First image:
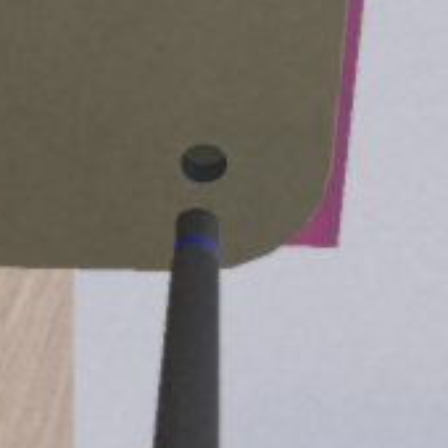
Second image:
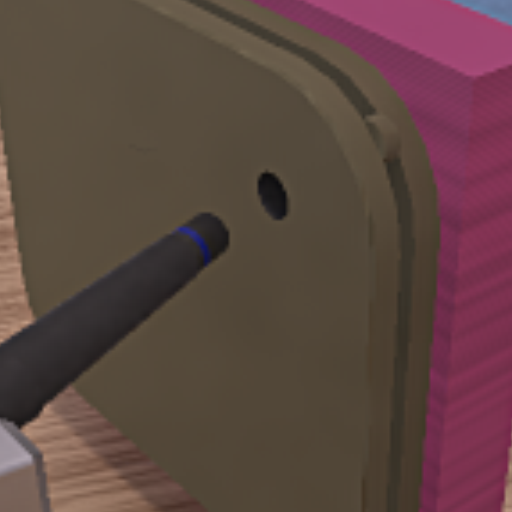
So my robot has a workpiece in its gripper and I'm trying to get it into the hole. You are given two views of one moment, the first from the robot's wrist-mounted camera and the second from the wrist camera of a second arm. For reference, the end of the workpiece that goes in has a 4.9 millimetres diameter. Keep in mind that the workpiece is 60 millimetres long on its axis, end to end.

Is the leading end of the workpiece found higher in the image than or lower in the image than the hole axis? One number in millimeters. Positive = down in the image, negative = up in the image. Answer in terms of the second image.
+1.3
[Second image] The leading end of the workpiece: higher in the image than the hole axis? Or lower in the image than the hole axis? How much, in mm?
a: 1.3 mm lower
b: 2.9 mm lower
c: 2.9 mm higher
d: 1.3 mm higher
a
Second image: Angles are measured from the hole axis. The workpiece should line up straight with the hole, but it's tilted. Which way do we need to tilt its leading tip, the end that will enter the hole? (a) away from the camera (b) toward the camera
b
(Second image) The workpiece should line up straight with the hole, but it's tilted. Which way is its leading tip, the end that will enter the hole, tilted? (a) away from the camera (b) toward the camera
a
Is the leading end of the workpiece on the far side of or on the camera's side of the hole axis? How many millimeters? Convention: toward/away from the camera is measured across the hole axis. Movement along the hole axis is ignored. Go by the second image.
camera's side, 0.7 mm
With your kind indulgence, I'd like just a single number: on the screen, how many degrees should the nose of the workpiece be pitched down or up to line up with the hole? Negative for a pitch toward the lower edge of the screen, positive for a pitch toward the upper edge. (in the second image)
-11°
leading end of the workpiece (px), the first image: (197, 220)
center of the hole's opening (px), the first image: (203, 163)
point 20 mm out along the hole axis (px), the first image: (202, 271)
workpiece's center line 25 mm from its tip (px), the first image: (187, 419)
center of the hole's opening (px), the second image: (272, 196)
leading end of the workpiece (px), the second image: (211, 232)
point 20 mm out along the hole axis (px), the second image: (118, 255)
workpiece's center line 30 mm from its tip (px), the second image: (14, 380)
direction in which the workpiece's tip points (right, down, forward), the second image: [0.52, -0.51, 0.68]
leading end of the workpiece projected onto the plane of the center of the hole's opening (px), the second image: (280, 205)
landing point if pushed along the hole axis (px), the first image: (198, 172)
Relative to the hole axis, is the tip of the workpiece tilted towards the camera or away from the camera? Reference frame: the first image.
towards
